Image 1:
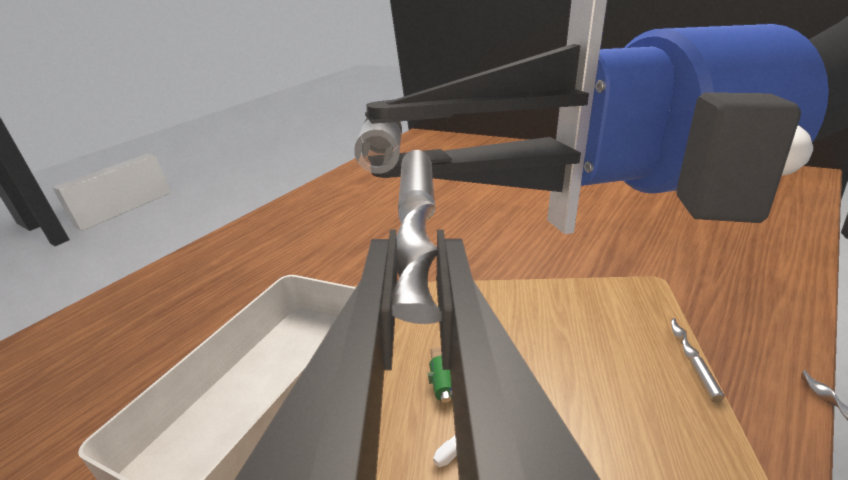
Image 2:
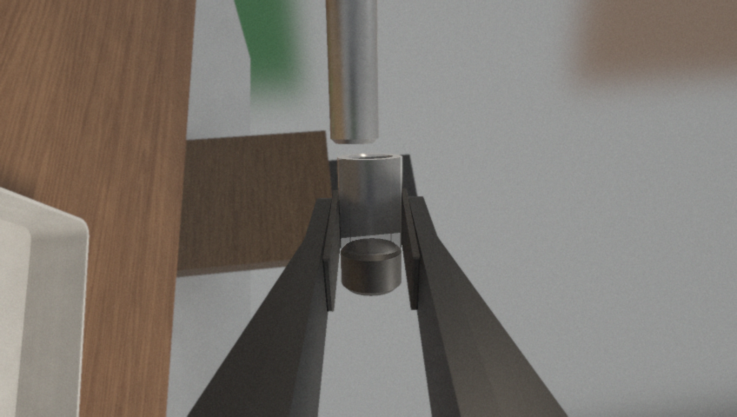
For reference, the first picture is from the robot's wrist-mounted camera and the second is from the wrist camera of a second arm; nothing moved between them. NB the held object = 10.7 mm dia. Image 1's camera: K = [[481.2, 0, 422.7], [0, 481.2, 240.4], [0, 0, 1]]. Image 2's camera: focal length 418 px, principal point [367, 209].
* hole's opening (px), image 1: [376, 152]
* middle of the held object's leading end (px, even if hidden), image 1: [416, 163]
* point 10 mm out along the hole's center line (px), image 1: [374, 160]
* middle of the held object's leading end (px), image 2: [354, 142]
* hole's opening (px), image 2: [369, 156]
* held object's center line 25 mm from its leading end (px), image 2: [351, 21]
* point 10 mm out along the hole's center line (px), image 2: [368, 116]
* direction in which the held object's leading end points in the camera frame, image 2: [0.02, 0.97, 0.22]
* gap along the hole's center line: 4.5 mm
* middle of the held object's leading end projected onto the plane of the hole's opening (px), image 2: [355, 163]
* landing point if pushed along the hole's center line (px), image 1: [416, 159]

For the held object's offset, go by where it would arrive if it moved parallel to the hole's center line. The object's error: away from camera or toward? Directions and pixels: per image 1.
Away from the camera.

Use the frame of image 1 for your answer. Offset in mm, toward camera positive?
-0.9 mm

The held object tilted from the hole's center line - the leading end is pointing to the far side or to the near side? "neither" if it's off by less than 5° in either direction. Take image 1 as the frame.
neither

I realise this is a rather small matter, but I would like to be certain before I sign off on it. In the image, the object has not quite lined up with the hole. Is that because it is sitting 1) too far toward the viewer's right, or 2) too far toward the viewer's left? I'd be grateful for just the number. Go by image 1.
1

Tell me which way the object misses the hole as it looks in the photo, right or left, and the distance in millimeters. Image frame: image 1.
Right, 14.8 millimeters

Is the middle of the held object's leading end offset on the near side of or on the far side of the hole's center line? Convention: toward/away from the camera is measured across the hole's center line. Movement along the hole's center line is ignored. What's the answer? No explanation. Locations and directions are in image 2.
near side

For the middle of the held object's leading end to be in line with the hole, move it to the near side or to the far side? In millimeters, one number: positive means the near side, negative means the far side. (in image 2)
-14.4
